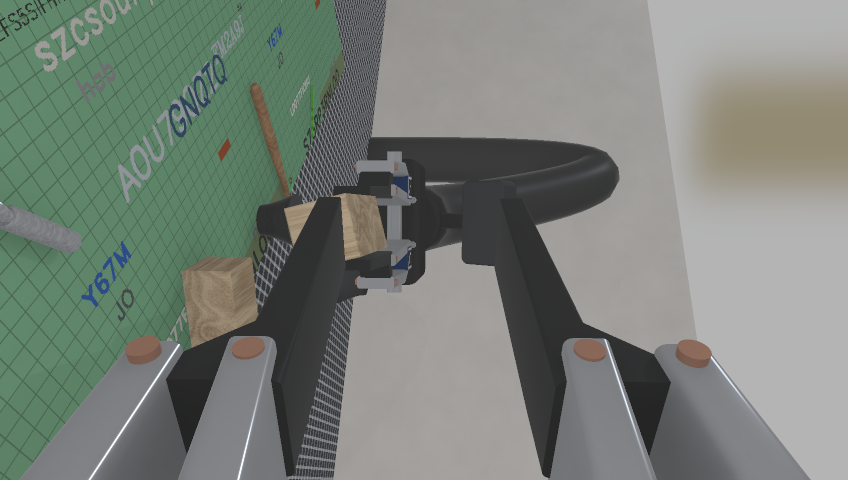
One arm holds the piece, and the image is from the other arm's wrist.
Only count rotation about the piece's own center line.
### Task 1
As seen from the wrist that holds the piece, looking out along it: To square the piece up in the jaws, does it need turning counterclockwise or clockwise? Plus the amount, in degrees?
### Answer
14° counterclockwise
